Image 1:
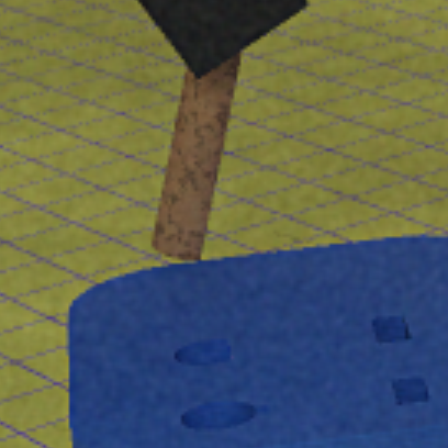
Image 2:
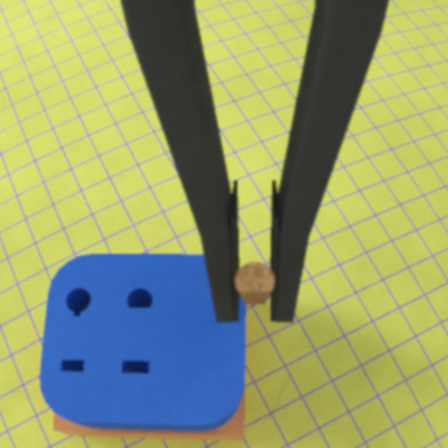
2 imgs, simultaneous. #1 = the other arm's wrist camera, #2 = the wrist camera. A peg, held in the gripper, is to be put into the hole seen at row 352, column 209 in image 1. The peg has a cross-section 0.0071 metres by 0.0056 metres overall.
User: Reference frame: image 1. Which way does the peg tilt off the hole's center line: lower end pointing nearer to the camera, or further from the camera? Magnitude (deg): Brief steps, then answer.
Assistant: If it were straight, the peg would be seen about 72° from end-on
It's seen about 69° from end-on
Its back end leans 72 - 69 = 3° nearer to the camera, so its lower end points further from the camera
Answer: further, 3°
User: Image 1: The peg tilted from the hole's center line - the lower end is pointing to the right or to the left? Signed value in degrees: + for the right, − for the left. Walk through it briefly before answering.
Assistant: Lower end at [181, 248]
20 mm back along its center line: [213, 88]
If it were straight, that would be at [163, 84]
The difference has a component of 49.2 px to the right
At about 8.75 px/mm, that's 49.2 / 8.75 = 5.6 mm
Its back end leans asin(5.6 / 20) = 16° that way, so its lower end points to the left
Answer: -16
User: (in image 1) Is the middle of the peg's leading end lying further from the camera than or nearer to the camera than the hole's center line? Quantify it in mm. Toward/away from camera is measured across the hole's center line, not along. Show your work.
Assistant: Image 1: lower end at [181, 248], hole at [209, 352]
Image 2: lower end at [254, 297], hole at [139, 300]
Let g be the gap along the axis, d the offset away from image 1's camera, and s the offset to the right in image 1
s ≈ -1.8 mm
In image 1 it looks 12.3 mm out along the axis: 0.94 g + 0.35 d = 12.3
In image 2 it looks 30.5 mm across the axis (right is positive): 0.9 d - 0.43 s = 30.5
Solving: g = 0.8 mm, d = 33.0 mm
Answer: further, 33.0 mm
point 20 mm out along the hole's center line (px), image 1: [189, 173]
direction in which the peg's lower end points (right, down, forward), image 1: [-0.22, 0.94, 0.26]
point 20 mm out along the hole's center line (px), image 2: [129, 275]
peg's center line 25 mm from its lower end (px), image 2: [254, 291]
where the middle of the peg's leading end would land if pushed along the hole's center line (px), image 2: [254, 298]
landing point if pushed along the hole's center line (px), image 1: [182, 256]
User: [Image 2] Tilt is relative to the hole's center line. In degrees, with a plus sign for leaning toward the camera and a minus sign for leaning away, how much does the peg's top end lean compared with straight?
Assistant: +16°
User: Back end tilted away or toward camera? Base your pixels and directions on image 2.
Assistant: toward
